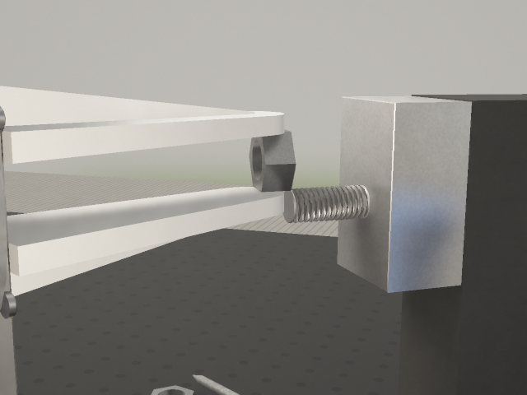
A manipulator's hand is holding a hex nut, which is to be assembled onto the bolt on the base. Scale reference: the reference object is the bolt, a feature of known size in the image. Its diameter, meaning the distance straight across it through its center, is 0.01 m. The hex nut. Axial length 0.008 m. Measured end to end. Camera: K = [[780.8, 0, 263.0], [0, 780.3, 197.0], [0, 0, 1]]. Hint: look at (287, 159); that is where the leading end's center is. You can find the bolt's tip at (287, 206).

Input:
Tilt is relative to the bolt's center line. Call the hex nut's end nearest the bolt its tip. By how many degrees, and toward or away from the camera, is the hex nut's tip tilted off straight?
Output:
6 degrees, toward the camera.

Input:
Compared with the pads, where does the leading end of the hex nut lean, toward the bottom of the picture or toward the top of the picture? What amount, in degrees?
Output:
0 degrees

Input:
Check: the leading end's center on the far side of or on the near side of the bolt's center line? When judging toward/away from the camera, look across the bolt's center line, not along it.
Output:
near side

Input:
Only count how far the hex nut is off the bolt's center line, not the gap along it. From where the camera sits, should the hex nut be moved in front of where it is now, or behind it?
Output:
behind
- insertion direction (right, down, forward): [0.94, -0.05, 0.35]
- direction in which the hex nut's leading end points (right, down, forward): [0.97, -0.05, 0.25]
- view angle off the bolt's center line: 68 degrees
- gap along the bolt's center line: 1.0 mm
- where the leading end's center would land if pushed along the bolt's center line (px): (290, 158)
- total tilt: 6 degrees
